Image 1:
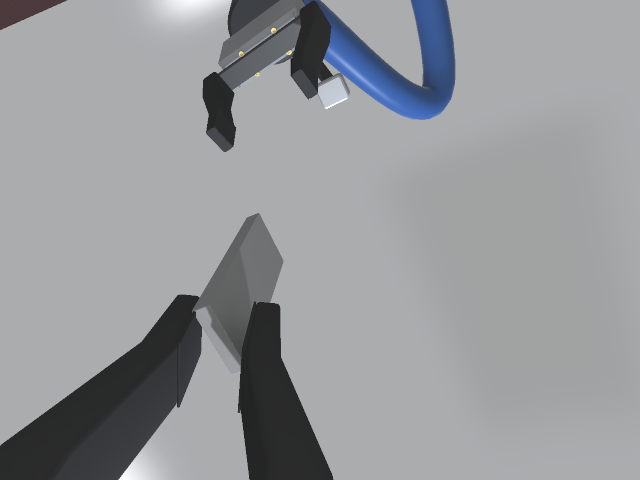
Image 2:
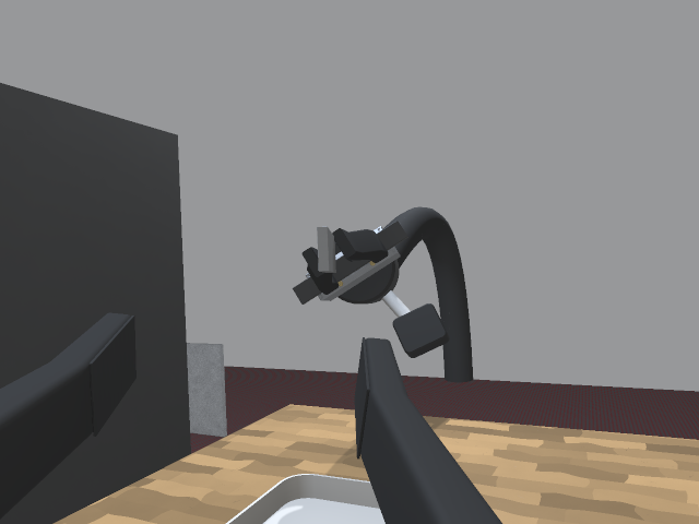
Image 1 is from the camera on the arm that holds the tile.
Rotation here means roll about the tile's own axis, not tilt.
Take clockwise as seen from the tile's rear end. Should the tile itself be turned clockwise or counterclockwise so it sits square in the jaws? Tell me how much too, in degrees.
30° clockwise
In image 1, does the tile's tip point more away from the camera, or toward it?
away
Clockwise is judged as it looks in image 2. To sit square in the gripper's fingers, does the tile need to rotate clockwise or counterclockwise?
counterclockwise
